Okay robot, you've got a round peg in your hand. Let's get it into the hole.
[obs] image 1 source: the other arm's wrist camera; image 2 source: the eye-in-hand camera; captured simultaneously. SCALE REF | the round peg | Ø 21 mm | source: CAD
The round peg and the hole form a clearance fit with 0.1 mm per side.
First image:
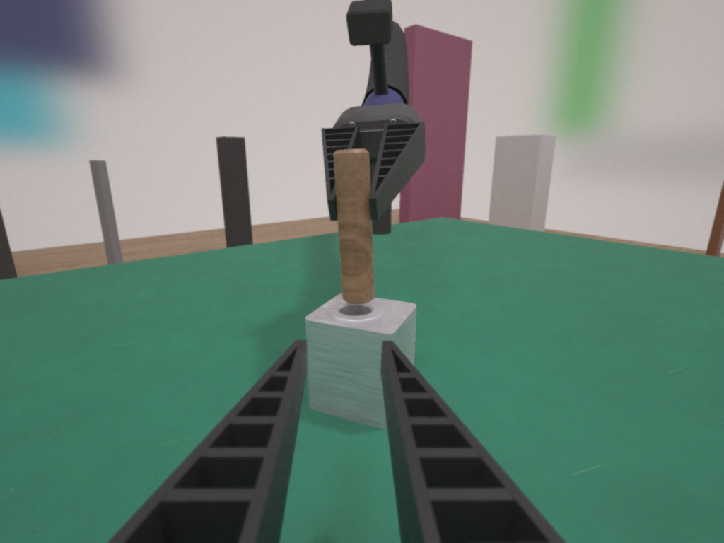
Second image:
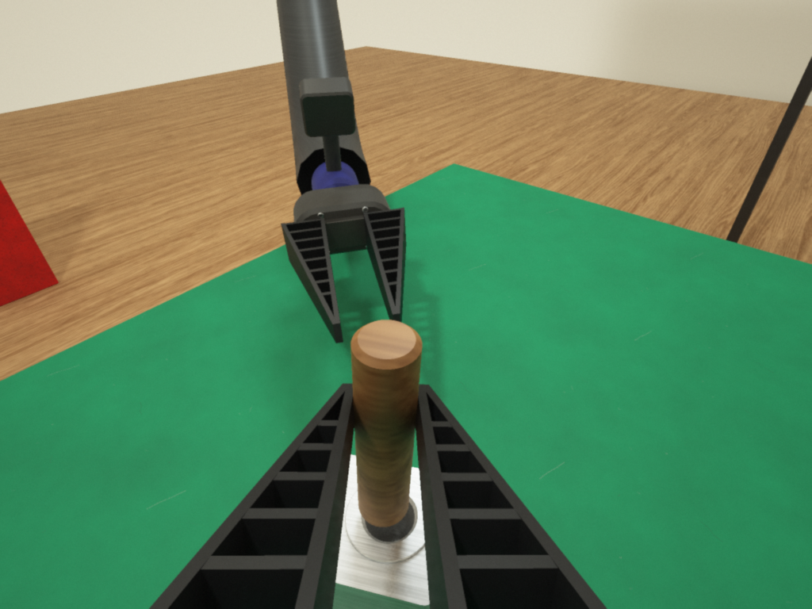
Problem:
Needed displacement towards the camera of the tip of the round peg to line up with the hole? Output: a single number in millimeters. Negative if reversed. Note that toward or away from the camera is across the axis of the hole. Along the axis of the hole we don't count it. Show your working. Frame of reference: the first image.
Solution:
The first image: tip at (358, 299), hole at (355, 308)
The second image: tip at (383, 504), hole at (389, 514)
Let g be the gap along the axis, d the offset away from the first image's camera, and s the offset to the right in the first image
s ≈ 2.2 mm
In the first image it looks 5.7 mm out along the axis: 0.93 g + 0.36 d = 5.7
In the second image it looks 4.2 mm out along the axis: 0.47 g - 0.88 d - 0.09 s = 4.2
Solving: g = 6.7 mm, d = -1.4 mm
So: -1.4
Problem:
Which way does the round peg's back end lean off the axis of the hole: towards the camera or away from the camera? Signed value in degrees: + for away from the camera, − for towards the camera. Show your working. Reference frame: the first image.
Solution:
If it were straight, the round peg would be seen about 70° from end-on
It's seen about 71° from end-on
Its back end leans 71 - 70 = 1° away from the camera, so its tip points towards the camera
So: 1
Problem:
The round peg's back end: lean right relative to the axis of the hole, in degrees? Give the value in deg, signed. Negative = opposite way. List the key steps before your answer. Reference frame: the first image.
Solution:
Tip at (358, 299)
50 mm back along its center line: (354, 222)
If it were straight, that would be at (358, 223)
The difference has a component of 3.8 px left
At about 1.63 px/mm, that's 3.8 / 1.63 = 2.3 mm
Its back end leans asin(2.3 / 50) = 3° that way, so its tip points right
So: -3
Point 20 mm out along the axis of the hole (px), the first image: (355, 279)
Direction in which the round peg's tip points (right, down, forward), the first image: [0.05, 0.97, 0.25]
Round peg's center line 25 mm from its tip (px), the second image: (384, 470)
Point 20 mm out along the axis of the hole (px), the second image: (388, 488)
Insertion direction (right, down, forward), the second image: [0.01, 0.79, 0.61]
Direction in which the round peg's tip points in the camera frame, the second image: [-0.04, 0.79, 0.62]
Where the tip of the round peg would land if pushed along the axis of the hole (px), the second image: (384, 512)
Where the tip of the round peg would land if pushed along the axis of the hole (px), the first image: (358, 309)
